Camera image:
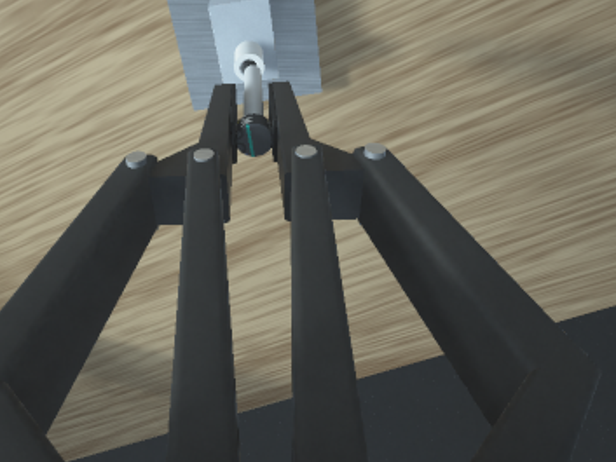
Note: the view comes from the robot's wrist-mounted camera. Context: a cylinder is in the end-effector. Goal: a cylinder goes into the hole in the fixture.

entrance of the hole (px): (249, 68)
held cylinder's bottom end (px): (252, 73)
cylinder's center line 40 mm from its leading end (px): (253, 126)
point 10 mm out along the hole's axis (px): (249, 77)
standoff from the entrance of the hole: 17.7 mm
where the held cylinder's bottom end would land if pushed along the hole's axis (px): (252, 56)
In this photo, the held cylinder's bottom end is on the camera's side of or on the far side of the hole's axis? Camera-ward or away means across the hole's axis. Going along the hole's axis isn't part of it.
camera's side
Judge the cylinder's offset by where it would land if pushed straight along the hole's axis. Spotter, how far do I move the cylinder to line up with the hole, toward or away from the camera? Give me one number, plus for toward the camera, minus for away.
-5.1 mm
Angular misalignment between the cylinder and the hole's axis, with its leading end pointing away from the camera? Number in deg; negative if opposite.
0
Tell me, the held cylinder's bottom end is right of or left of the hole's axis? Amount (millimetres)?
right, 1.3 mm
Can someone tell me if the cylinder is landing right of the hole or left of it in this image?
It's landing right of it.
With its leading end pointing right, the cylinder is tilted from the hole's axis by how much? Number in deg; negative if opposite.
+1
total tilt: 1°
